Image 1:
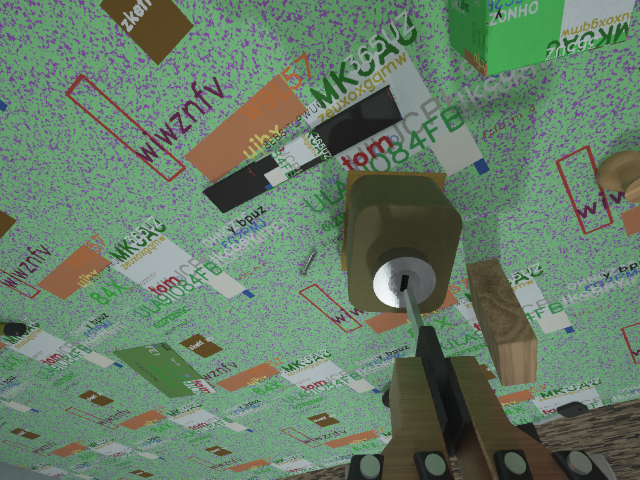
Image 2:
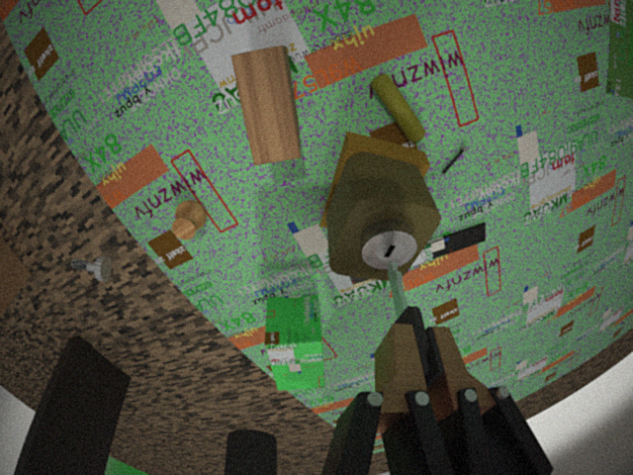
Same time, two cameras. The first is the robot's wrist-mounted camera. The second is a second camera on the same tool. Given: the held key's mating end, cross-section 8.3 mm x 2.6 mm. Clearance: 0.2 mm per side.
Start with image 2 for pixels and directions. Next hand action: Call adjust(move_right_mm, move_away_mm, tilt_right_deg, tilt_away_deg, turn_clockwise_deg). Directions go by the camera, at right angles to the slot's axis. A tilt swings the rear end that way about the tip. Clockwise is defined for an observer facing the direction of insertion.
adjust(0.0, -0.1, 0, 0, 2)
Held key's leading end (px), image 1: (407, 292)
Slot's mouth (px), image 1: (404, 283)
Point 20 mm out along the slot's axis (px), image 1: (413, 312)
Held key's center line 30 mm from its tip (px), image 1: (422, 344)
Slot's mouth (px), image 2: (389, 251)
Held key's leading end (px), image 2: (392, 261)
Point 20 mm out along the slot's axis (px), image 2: (397, 284)
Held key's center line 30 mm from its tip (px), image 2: (403, 316)
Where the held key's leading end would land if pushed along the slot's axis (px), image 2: (389, 251)
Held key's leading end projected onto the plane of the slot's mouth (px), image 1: (404, 283)
